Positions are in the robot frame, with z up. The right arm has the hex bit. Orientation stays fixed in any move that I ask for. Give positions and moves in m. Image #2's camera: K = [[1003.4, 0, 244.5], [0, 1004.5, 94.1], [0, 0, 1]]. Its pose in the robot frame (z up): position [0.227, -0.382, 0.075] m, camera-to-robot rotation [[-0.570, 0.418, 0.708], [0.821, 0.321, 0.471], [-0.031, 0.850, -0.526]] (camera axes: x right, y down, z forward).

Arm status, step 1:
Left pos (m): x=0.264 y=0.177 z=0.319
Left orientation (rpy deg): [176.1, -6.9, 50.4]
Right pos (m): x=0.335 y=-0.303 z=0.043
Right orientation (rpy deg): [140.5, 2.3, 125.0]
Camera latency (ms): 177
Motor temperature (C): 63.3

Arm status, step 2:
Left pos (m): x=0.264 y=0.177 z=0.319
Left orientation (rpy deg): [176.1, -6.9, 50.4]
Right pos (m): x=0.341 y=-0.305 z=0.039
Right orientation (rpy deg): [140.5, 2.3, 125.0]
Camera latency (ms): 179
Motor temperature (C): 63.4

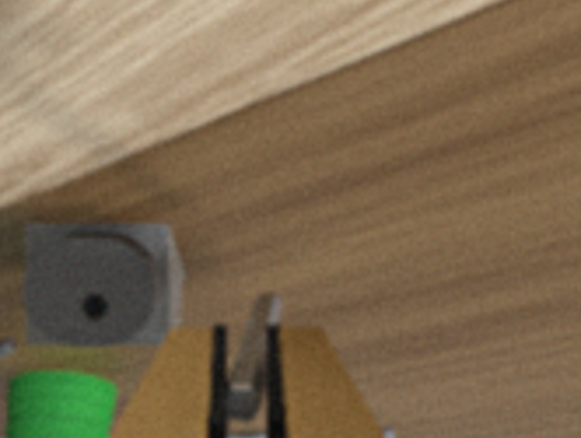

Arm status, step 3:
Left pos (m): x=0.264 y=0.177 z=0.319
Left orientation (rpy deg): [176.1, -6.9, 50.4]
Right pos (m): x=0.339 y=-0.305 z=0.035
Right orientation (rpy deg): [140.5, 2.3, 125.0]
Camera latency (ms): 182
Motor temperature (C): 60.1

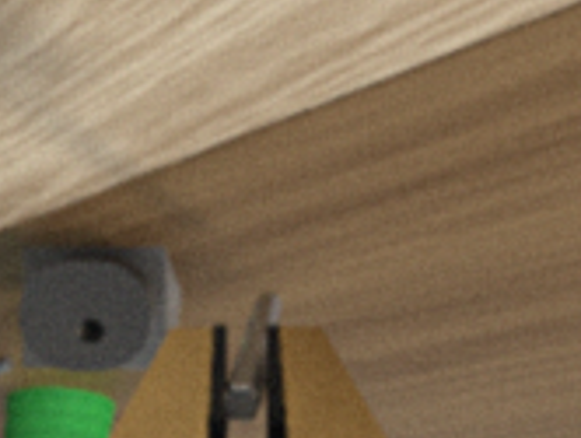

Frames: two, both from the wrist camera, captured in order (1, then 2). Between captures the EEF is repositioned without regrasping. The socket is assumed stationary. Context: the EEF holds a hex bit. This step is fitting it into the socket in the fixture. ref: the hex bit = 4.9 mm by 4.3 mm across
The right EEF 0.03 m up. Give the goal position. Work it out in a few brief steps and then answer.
Now at x=0.339 y=-0.305 z=0.035
Move by x=0.000 y=0.000 z=0.030
x: 0.339 + 0.000 = 0.339
y: -0.305 + 0.000 = -0.305
z: 0.035 + 0.030 = 0.065
=> x=0.339 y=-0.305 z=0.065
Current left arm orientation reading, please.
[176.1, -6.9, 50.4]
